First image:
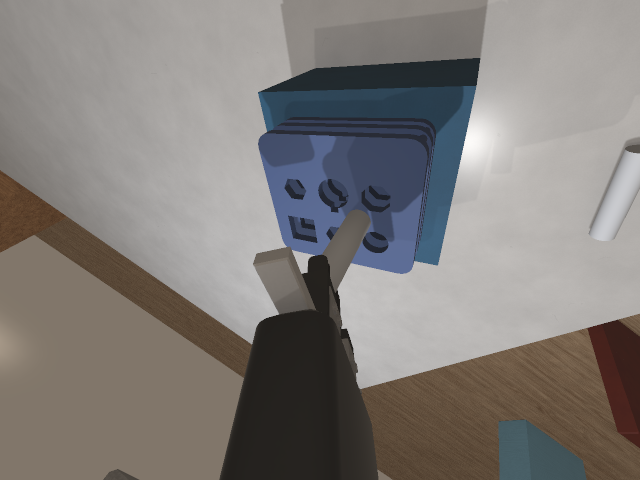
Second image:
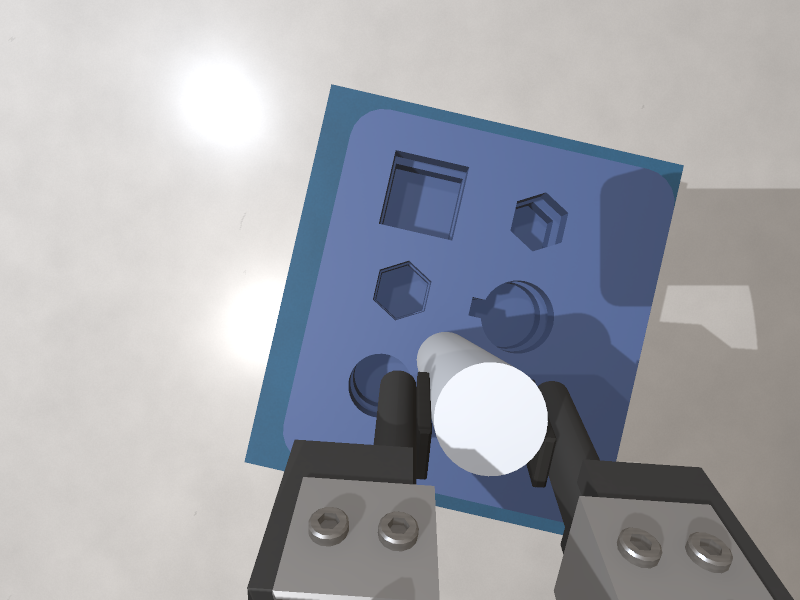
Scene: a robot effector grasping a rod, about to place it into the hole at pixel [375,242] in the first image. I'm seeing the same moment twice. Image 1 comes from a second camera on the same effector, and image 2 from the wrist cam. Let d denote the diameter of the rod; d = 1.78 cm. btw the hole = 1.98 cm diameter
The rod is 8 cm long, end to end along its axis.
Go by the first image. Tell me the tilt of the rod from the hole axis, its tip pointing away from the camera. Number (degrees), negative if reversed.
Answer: 0
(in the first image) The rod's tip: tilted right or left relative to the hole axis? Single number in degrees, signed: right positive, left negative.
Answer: 0
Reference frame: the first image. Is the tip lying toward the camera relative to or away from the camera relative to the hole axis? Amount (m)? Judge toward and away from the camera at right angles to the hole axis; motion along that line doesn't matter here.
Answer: 0.012 m toward
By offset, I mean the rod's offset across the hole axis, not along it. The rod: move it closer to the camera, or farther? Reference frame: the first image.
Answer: Farther
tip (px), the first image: (358, 220)
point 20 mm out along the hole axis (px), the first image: (366, 260)
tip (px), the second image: (445, 360)
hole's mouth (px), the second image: (380, 385)
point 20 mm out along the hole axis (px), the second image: (377, 397)
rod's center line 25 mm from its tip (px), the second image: (454, 371)
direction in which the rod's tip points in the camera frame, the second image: [0.00, 0.00, 1.00]
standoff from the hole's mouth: 0.000 m
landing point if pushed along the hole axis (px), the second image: (445, 360)
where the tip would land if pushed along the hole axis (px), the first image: (358, 220)
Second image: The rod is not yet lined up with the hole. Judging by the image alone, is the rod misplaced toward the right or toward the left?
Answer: Toward the right
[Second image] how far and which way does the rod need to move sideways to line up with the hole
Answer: 20 mm left
